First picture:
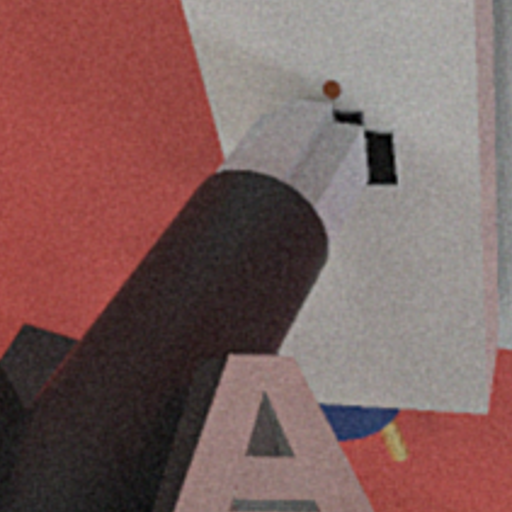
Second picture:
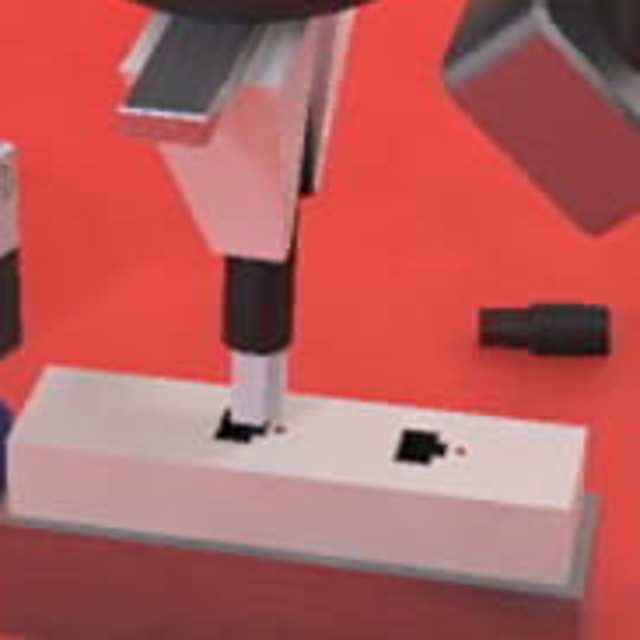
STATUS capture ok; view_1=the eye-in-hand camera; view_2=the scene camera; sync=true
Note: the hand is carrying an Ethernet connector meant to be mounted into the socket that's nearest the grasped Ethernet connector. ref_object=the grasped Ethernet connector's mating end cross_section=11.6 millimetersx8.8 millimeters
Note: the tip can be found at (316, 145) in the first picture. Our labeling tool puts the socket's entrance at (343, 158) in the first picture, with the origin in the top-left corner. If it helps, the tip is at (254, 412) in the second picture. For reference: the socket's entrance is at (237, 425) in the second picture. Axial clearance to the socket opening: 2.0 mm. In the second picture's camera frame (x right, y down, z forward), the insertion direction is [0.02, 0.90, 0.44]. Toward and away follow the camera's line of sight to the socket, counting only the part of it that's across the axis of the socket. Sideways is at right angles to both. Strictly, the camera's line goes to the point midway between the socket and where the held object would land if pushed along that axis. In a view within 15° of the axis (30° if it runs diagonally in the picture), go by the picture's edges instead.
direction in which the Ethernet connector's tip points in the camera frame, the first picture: [0.25, -0.71, 0.66]
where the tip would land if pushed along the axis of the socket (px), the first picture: (320, 135)
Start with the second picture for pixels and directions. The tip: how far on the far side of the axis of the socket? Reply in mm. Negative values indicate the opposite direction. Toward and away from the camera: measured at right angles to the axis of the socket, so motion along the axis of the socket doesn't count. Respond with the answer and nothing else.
1.6
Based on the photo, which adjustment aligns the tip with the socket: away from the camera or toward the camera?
toward
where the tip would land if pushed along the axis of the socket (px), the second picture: (254, 421)
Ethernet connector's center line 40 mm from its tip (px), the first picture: (141, 413)
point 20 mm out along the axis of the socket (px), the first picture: (299, 272)
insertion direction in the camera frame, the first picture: [0.14, -0.73, 0.67]
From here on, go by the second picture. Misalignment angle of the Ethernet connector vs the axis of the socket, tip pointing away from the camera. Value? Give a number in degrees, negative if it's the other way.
-6
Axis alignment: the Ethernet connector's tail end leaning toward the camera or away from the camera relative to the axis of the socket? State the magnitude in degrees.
away, 6 degrees
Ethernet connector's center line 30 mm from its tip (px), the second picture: (259, 270)
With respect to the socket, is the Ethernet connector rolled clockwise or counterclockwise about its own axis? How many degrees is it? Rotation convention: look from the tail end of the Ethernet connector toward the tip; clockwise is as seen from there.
clockwise, 3 degrees
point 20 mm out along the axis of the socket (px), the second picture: (237, 336)
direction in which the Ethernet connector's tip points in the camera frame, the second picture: [-0.02, 0.94, 0.34]
